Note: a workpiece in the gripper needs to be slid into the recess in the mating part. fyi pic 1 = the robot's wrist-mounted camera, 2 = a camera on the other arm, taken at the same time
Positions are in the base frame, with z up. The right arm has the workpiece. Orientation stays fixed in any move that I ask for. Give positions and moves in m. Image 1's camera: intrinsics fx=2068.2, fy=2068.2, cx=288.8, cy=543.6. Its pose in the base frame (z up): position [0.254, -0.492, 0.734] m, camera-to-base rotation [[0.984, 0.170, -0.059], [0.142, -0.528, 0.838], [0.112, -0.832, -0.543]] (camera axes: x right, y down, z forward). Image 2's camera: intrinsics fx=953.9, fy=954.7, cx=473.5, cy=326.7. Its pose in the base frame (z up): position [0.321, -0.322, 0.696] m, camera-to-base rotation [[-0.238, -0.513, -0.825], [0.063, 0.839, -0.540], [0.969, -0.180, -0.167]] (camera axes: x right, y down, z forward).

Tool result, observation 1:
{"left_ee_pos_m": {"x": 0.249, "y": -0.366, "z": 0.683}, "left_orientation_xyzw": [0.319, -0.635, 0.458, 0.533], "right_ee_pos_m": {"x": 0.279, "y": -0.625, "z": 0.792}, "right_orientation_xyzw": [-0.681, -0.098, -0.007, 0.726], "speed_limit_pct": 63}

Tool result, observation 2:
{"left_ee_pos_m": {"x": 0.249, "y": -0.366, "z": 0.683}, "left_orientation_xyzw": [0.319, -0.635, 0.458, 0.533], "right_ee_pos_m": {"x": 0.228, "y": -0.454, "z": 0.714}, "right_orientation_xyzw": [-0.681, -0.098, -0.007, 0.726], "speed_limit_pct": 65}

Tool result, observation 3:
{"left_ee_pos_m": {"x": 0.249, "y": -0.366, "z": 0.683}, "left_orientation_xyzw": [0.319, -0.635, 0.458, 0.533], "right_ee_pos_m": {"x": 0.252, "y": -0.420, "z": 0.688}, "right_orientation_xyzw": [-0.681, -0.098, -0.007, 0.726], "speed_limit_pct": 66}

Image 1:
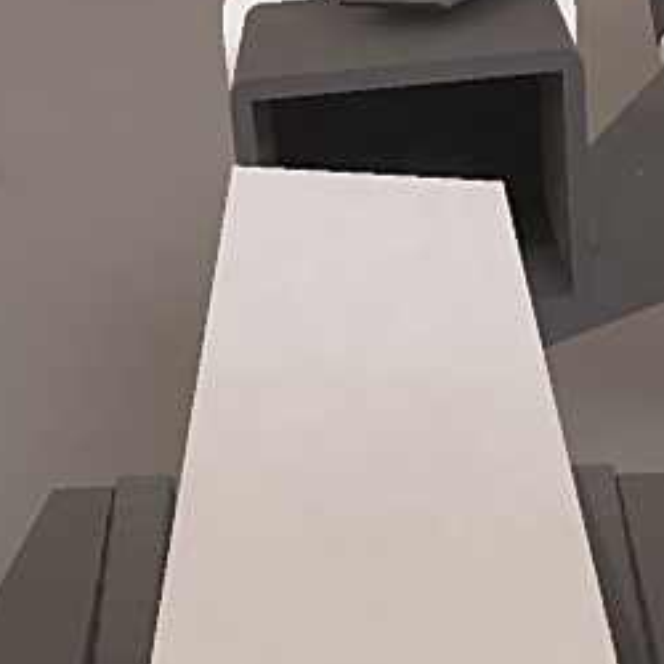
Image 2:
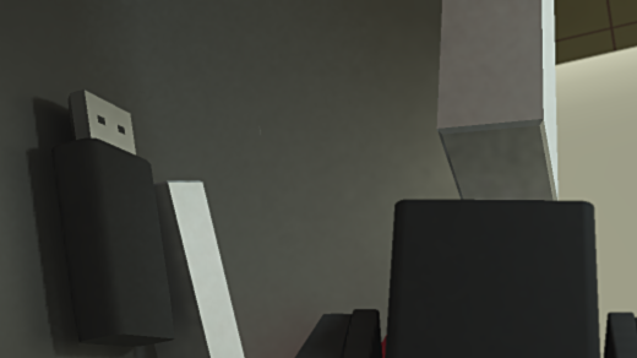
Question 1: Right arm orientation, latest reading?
[-0.681, -0.098, -0.007, 0.726]
